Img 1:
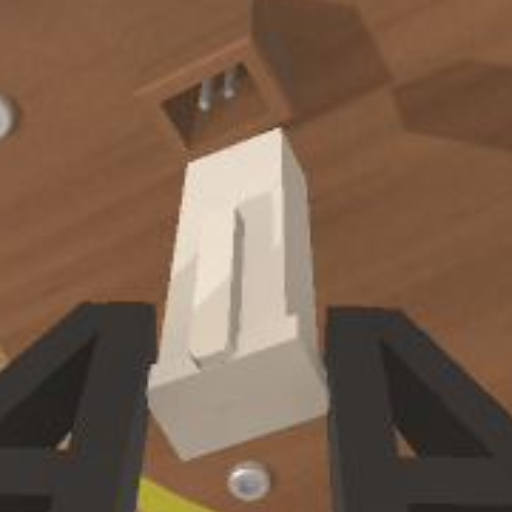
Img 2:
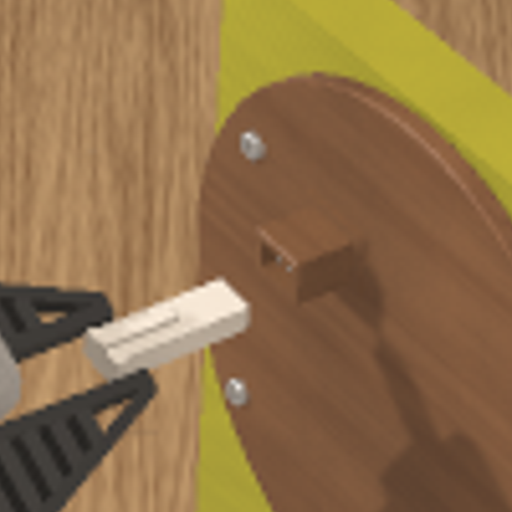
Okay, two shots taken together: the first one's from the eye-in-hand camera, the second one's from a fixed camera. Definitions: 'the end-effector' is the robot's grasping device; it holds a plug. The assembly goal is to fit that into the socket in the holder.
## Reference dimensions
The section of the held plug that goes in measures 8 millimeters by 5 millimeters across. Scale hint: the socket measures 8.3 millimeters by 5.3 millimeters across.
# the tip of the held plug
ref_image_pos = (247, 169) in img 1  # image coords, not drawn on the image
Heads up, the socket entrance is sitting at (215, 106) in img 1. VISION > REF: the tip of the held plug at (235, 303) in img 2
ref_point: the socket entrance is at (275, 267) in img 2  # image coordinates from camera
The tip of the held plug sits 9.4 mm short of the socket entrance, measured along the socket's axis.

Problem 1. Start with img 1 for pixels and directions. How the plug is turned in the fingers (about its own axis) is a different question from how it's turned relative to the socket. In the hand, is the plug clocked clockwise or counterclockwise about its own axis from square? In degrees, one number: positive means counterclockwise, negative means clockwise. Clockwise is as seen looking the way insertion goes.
+25

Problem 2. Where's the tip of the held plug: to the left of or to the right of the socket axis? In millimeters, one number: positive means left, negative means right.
-3

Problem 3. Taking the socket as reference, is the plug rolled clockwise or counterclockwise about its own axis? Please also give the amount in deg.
clockwise, 4 degrees

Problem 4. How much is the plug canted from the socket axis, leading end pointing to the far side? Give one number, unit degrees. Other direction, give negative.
0
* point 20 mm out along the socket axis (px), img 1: (200, 229)
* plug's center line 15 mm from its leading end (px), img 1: (242, 281)
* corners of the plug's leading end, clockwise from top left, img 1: (187, 161), (280, 125), (305, 176), (214, 211)
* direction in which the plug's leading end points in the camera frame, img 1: [0.02, -0.41, 0.91]
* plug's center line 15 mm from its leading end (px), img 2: (159, 334)
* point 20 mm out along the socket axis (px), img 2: (175, 307)
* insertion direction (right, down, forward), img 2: [0.75, -0.32, 0.58]
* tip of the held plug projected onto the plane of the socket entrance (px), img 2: (282, 284)
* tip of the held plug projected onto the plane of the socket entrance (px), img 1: (249, 117)
